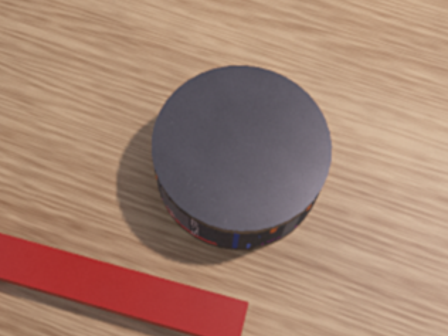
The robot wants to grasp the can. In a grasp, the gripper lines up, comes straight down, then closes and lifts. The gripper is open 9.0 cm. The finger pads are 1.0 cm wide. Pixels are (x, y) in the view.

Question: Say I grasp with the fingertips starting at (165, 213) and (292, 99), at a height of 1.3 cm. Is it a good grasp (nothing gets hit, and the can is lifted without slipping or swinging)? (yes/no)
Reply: yes
